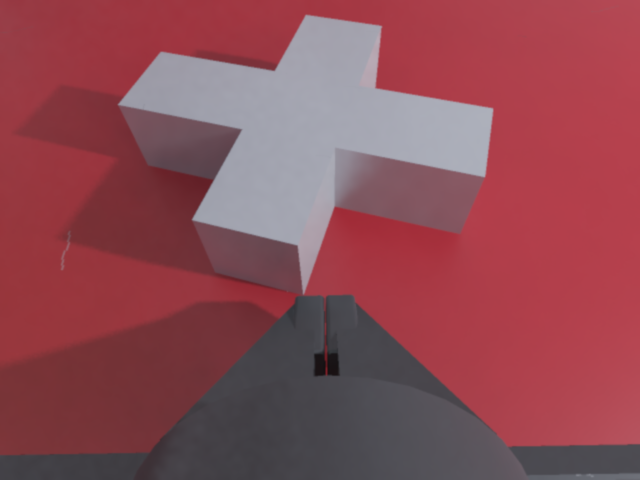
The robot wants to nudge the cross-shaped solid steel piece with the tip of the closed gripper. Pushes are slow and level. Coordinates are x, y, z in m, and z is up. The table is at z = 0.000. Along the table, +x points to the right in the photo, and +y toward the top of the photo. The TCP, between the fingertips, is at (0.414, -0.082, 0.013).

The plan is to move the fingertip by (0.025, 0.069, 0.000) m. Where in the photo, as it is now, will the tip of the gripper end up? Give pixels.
(394, 131)

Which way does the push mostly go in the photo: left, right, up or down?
up

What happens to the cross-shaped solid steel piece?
It slides, and turns counterclockwise by about 20° (seen from above).
